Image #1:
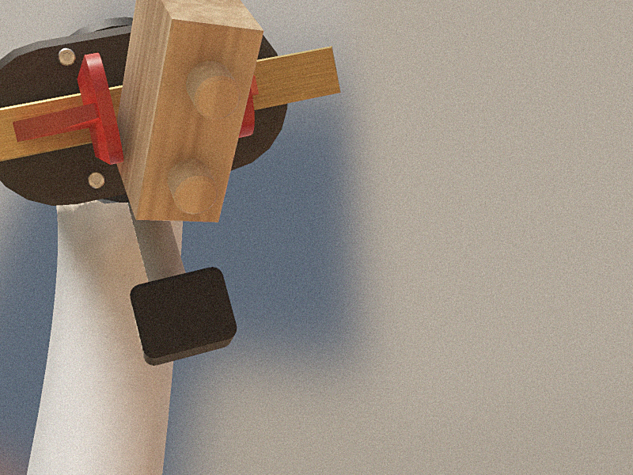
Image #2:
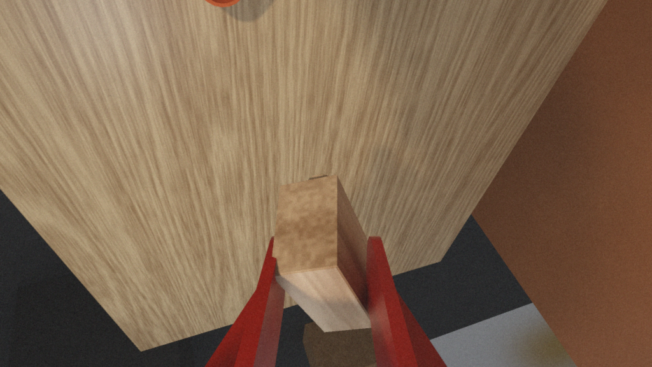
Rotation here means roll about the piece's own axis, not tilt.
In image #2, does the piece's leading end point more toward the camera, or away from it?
away
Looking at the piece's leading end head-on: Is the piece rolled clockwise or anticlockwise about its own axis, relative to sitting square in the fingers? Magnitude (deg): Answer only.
18 degrees clockwise
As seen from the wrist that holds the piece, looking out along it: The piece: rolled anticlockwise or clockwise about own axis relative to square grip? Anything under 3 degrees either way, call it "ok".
anticlockwise
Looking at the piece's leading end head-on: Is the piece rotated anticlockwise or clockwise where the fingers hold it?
clockwise
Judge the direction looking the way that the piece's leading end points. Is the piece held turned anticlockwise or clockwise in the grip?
anticlockwise
